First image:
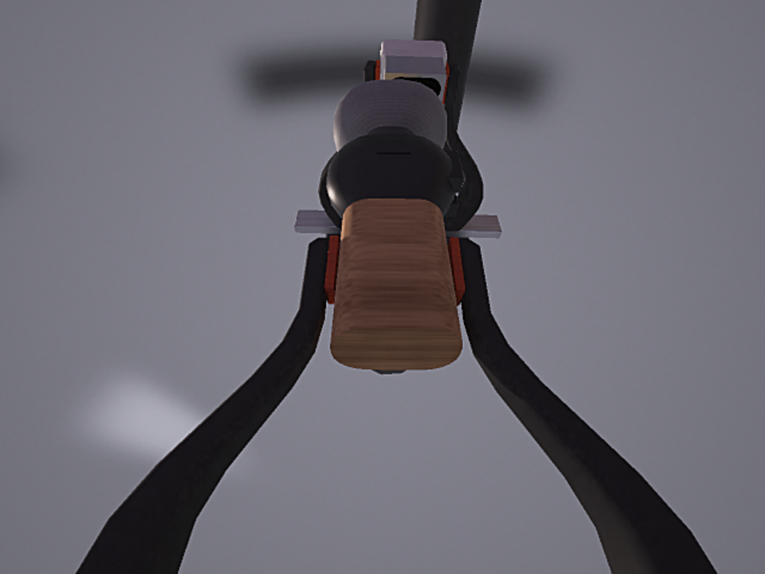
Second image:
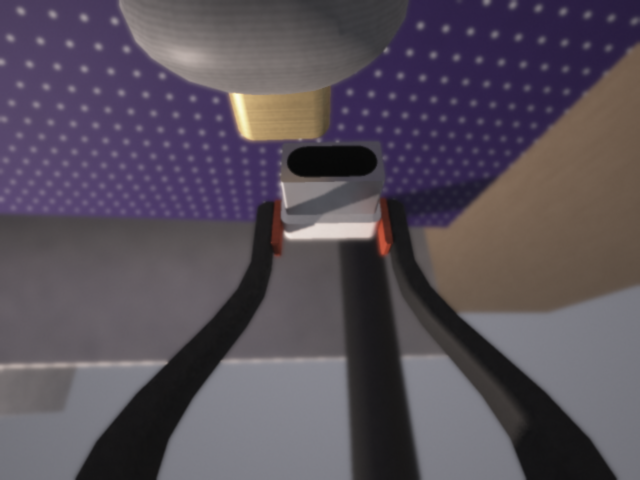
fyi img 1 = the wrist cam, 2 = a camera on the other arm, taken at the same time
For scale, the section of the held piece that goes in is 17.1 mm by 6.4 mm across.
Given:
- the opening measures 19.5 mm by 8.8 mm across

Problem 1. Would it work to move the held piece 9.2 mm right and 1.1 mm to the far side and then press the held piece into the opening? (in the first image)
No. Swing the held piece's rear end 5° to the far side, pivoting on its tip. Then make that move, and slide it straight in.

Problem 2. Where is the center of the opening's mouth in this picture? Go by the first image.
(414, 89)

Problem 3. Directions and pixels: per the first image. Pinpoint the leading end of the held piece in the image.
(389, 102)

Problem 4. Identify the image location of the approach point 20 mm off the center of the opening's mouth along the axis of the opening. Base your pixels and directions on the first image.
(416, 121)

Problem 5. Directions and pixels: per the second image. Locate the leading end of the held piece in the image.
(284, 129)

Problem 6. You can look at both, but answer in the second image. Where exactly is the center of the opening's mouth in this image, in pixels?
(331, 160)

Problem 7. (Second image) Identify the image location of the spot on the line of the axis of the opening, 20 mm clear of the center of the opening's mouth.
(335, 72)

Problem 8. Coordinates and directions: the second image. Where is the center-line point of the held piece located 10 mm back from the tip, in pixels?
(278, 76)

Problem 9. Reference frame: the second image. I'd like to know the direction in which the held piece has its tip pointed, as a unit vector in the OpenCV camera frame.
[0.02, 0.54, 0.84]

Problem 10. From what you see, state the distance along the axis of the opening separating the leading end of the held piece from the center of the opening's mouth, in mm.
9.1

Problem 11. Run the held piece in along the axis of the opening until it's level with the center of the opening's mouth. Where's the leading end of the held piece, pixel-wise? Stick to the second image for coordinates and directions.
(289, 161)

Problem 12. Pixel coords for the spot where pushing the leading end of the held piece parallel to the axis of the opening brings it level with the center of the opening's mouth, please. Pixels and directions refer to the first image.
(389, 89)
